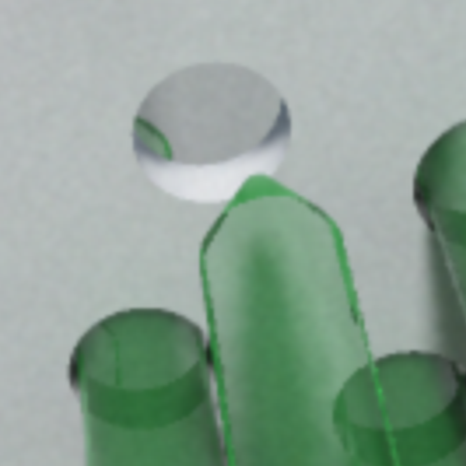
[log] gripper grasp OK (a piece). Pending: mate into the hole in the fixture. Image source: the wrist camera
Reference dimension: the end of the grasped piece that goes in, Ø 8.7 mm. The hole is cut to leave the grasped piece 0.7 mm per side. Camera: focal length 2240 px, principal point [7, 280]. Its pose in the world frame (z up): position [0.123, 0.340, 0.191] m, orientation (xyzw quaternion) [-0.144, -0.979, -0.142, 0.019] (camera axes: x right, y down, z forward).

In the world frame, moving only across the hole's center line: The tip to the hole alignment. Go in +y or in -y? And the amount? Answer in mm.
-y, 2.8 mm
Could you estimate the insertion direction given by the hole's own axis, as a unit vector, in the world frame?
[-0.13, -0.26, -0.96]
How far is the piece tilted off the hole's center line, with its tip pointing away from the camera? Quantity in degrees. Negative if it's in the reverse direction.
-1
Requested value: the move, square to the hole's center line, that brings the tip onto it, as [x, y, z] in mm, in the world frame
[2.1, -2.8, 0.5]
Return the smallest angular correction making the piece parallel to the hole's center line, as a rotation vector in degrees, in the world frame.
[1, -1, 0]
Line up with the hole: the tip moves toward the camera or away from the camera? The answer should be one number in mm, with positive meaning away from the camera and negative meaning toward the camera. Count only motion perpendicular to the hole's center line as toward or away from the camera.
-2.8
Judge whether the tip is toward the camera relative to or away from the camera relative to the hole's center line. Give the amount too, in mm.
away, 2.8 mm
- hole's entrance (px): [211, 133]
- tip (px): [258, 188]
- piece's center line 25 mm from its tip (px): [307, 437]
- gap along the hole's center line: 3.1 mm
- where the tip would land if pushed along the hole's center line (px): [252, 163]
